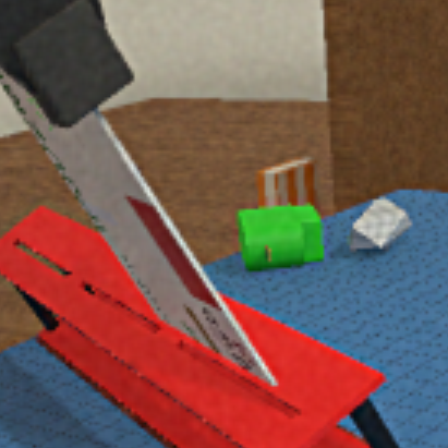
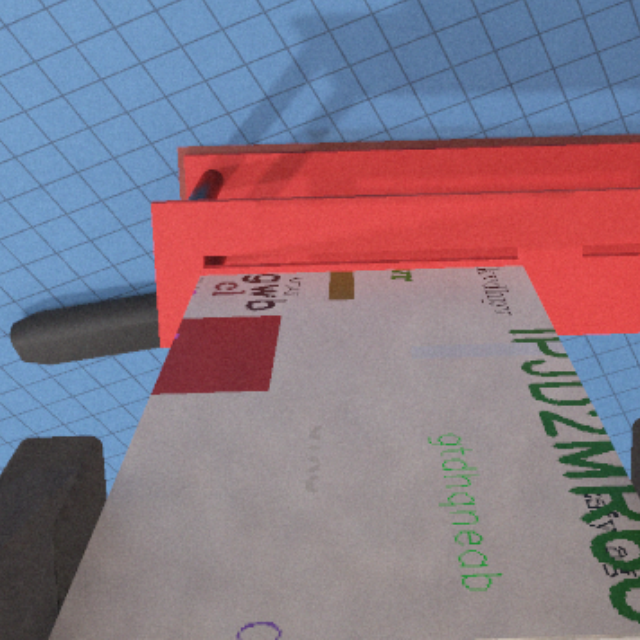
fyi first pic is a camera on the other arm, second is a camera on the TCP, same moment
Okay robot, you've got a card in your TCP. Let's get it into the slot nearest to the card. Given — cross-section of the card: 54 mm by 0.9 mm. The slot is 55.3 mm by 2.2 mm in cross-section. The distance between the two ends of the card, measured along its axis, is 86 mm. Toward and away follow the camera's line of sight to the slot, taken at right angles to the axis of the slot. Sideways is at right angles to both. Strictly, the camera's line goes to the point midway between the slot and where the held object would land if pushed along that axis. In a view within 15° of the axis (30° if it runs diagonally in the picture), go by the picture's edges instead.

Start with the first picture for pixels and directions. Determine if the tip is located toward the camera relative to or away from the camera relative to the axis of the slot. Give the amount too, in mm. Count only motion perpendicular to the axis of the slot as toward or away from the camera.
0.0 mm

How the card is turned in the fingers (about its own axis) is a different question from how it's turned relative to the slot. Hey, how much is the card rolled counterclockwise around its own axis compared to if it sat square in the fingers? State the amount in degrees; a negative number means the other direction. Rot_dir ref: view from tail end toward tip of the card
0

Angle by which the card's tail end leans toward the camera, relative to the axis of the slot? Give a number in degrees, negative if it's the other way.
0
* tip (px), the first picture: (213, 348)
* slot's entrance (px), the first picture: (231, 375)
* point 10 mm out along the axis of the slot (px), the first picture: (206, 339)
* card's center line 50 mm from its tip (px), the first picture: (78, 148)
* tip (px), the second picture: (362, 272)
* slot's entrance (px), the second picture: (361, 257)
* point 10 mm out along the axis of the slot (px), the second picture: (362, 278)
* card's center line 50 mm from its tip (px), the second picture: (367, 424)
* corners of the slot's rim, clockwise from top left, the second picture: (203, 256), (518, 246), (518, 259), (204, 268)
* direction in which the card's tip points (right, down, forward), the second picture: [-0.03, -0.18, 0.98]
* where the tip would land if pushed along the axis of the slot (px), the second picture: (361, 257)
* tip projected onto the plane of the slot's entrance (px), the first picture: (231, 375)
